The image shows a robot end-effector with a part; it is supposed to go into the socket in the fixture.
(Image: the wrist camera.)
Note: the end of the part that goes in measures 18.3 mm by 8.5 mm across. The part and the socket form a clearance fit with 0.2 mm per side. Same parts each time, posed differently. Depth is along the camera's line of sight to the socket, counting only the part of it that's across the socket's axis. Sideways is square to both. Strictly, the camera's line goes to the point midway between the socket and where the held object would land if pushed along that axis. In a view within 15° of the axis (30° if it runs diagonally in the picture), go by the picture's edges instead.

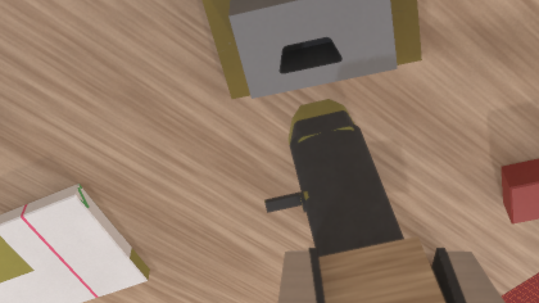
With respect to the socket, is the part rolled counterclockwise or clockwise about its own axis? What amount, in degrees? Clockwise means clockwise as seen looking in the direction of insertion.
2° clockwise
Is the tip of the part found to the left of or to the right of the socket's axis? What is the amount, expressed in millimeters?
0 mm
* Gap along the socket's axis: 21 mm

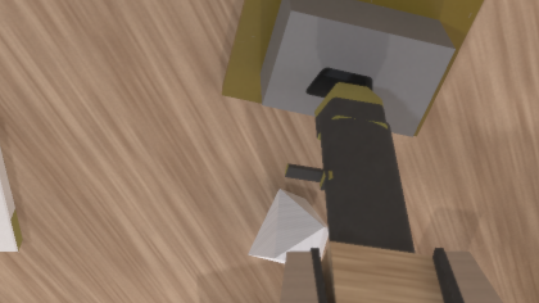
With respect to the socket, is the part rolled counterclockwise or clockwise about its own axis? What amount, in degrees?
3° counterclockwise
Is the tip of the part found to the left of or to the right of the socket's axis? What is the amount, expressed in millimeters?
1 mm right
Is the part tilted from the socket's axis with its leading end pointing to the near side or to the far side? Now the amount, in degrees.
6° to the near side
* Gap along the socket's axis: 1 mm

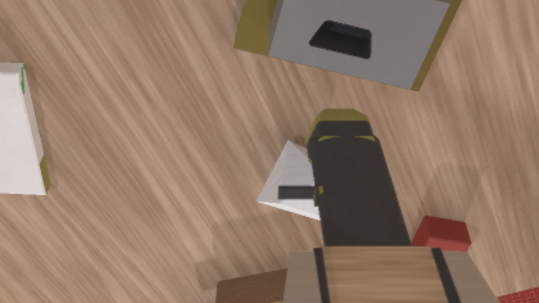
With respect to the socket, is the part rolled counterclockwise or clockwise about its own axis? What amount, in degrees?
13° counterclockwise
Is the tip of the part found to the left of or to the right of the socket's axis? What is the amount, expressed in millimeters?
4 mm left
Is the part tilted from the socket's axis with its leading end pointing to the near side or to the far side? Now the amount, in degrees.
1° to the far side
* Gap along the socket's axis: 21 mm

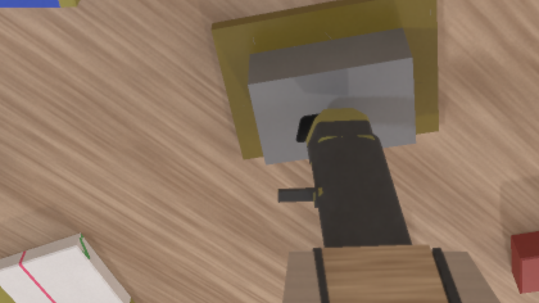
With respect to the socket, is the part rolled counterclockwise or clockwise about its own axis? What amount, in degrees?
9° clockwise
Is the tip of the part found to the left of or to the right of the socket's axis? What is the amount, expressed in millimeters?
3 mm right
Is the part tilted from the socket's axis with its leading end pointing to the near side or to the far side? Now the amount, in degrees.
0°
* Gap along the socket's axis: 4 mm

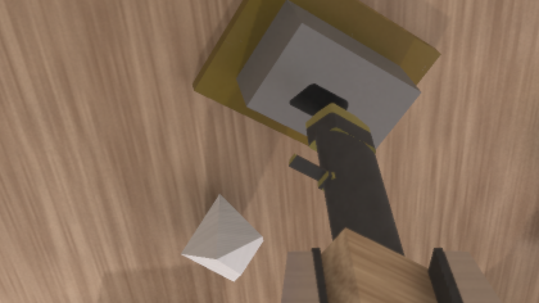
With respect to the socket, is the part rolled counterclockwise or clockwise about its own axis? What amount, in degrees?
1° counterclockwise
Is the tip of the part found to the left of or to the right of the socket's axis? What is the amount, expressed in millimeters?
2 mm right
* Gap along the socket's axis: 10 mm

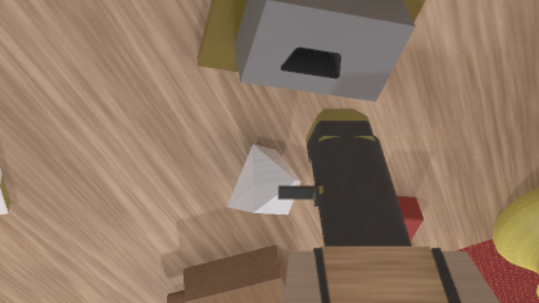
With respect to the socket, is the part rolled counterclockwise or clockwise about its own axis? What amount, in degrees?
14° counterclockwise
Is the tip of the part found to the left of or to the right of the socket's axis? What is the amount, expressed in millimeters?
2 mm right
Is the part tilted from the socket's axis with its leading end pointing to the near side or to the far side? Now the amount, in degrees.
11° to the far side
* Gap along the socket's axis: 20 mm

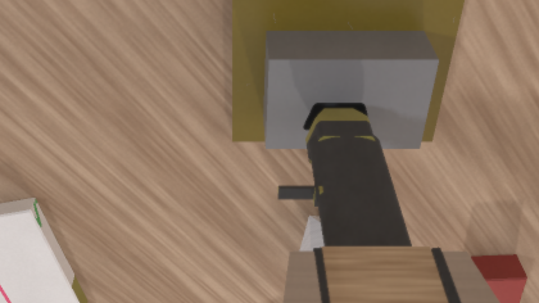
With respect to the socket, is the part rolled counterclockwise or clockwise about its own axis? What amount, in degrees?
0°
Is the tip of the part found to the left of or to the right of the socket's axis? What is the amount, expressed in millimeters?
0 mm
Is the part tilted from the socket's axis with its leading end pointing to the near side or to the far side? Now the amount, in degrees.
0°
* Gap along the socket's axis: 0 mm

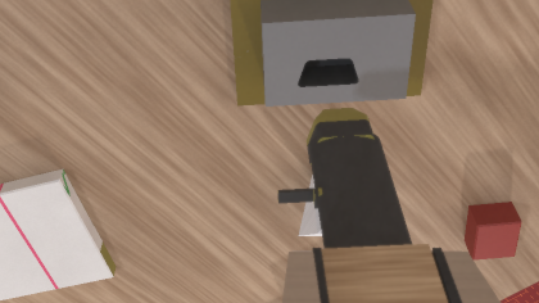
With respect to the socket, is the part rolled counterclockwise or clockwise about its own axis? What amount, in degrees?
0°
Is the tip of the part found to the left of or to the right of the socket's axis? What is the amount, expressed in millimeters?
0 mm
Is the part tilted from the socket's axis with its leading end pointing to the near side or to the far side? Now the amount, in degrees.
0°
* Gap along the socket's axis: 26 mm
